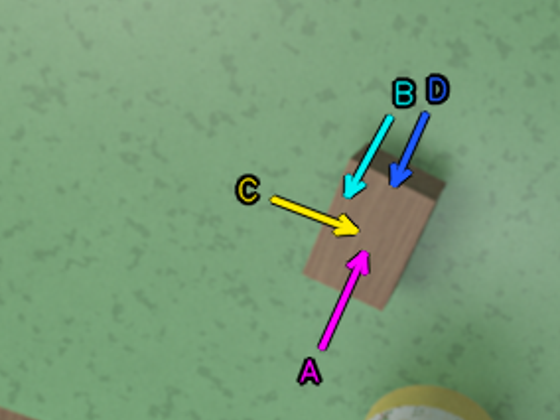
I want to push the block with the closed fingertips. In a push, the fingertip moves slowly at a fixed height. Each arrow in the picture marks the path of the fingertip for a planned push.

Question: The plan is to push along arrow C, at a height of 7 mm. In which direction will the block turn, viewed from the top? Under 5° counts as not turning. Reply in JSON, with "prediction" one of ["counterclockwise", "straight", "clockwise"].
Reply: {"prediction": "counterclockwise"}
